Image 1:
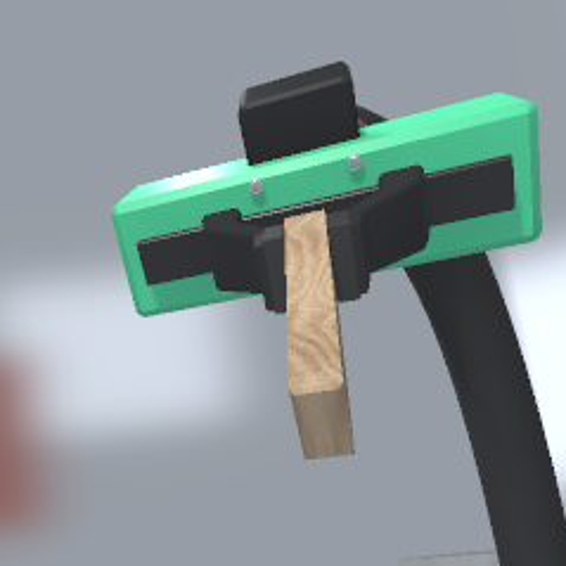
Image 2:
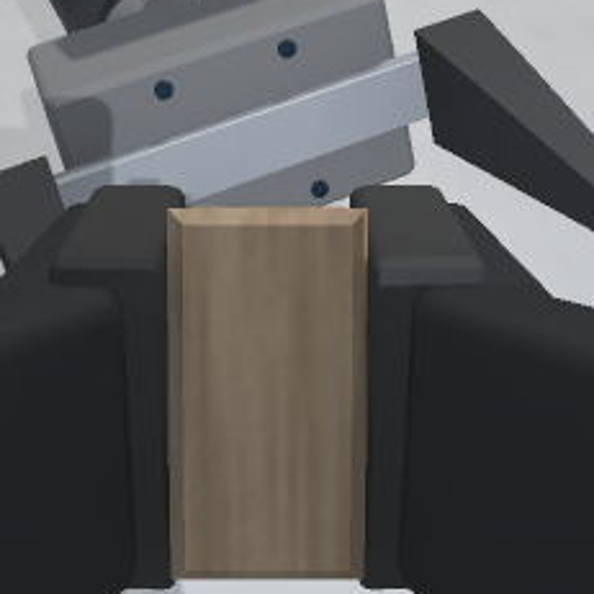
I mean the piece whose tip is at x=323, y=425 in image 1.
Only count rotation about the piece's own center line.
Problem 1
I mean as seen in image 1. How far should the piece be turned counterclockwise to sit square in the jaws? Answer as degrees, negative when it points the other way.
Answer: 0.0
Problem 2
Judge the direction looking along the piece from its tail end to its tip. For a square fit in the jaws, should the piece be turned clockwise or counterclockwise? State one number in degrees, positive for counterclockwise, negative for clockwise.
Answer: 0.0
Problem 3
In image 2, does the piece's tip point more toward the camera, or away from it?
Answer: Away
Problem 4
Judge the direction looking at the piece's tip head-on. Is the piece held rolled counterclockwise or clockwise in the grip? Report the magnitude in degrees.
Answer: 0.0°
